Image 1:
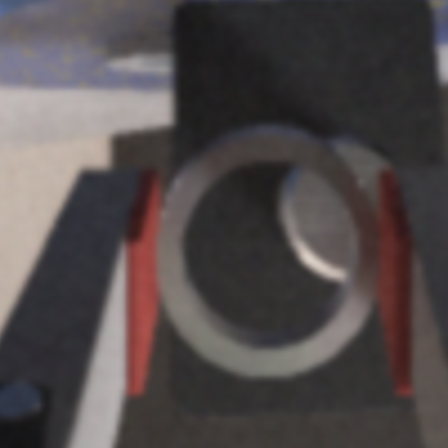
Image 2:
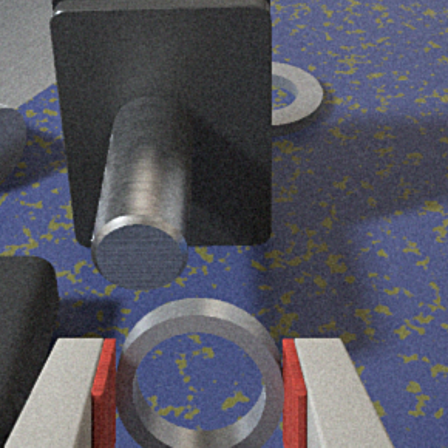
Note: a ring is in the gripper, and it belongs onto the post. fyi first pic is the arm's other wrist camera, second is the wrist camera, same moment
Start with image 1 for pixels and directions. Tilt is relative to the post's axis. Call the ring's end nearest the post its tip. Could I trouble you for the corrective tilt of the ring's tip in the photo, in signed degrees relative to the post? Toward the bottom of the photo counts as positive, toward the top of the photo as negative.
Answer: +15°

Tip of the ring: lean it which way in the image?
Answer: Right

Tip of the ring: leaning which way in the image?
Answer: Left

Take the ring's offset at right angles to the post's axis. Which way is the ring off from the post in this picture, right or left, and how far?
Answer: Left, 14.0 mm

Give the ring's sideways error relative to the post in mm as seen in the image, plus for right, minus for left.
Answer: -14.0 mm

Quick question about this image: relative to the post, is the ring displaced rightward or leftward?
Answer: It's displaced leftward.

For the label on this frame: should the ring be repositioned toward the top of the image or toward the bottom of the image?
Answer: Top
